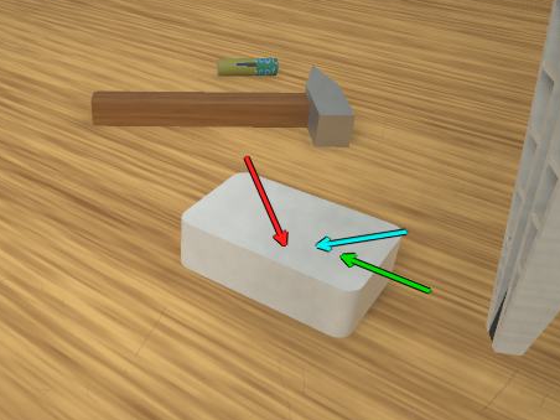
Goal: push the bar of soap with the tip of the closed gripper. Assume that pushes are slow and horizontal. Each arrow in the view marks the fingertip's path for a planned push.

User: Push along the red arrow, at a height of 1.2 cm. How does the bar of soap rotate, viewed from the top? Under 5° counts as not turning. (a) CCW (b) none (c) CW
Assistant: a
